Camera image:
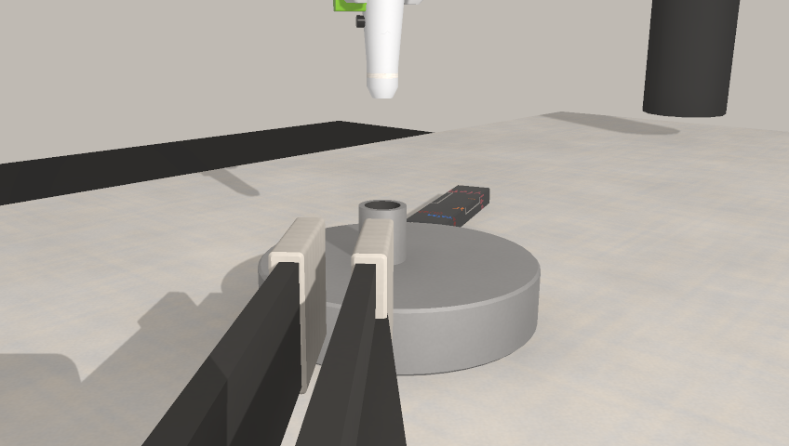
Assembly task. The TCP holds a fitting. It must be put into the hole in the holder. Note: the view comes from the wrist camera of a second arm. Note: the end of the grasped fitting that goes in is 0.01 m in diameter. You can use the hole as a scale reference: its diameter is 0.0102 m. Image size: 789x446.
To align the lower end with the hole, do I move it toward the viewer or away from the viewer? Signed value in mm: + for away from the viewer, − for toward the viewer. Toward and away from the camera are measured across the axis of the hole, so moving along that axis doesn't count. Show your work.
Lower end at [382, 97], hole at [382, 205]
Gap along the axis ≈ 26.4 mm
Pushed straight in, it lands at [382, 179]
Its miss has a component of 25.9 px away from the viewer
Scale that way ≈ 0.73 px/mm
Offset = 25.9 / 0.73 = 35.5 mm
Final answer: -35.5
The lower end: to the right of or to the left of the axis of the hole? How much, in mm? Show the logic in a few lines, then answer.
Lower end at [382, 97], hole at [382, 205]
Gap along the axis ≈ 26.4 mm
Pushed straight in, it lands at [382, 179]
Its miss has a component of 0.6 px to the left
Scale that way ≈ 3.3 px/mm
Offset = 0.6 / 3.3 = 0.2 mm
Final answer: left, 0.2 mm
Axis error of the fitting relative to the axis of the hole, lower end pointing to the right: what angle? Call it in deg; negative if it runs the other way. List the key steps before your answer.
Lower end at [382, 97]
20 mm back along its center line: [382, 32]
If it were straight, that would be at [382, 32]
The difference has a component of 0.0 px to the right
At about 3.22 px/mm, that's 0.0 / 3.22 = 0.0 mm
Its tail end leans asin(0.0 / 20) = 0° that way
Final answer: 0
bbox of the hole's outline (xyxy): [364, 200, 400, 209]
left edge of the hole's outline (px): [364, 205]
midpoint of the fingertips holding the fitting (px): [383, 3]
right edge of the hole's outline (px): [400, 205]
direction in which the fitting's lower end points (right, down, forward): [-0.01, 0.96, 0.26]
